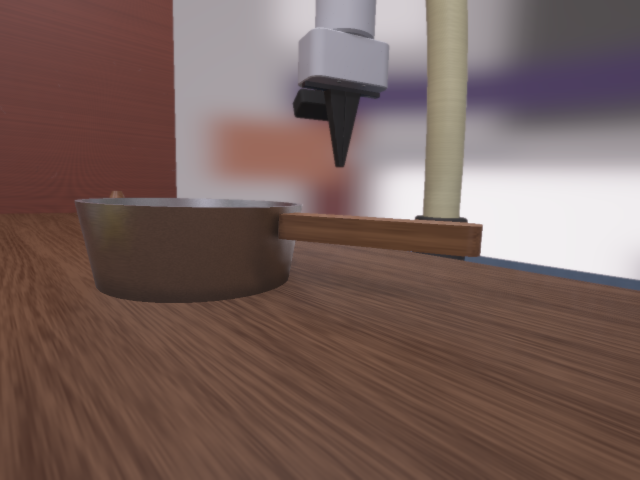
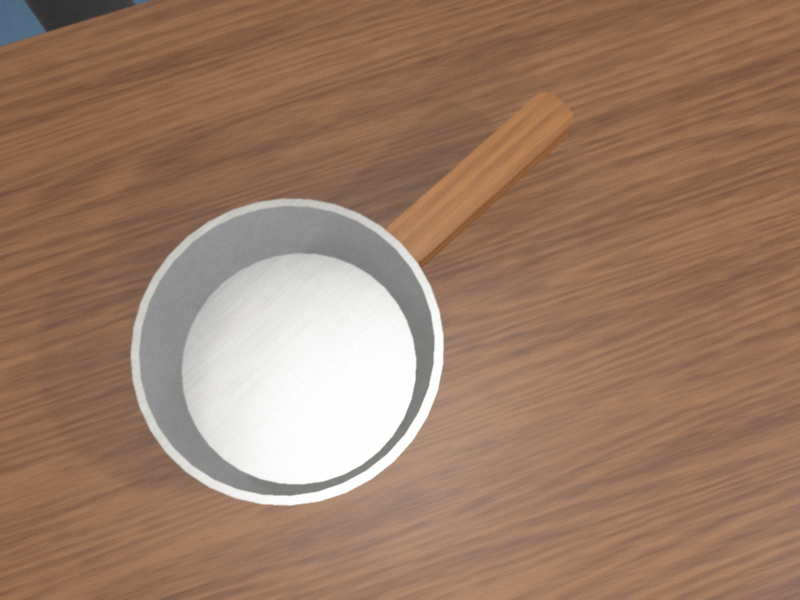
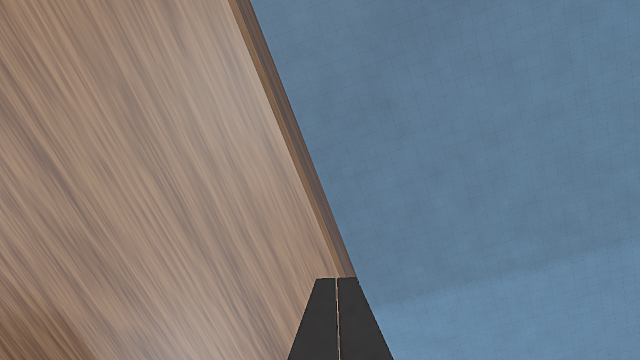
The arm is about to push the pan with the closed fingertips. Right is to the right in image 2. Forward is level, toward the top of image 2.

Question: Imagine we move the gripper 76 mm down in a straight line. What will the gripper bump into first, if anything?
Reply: Nothing
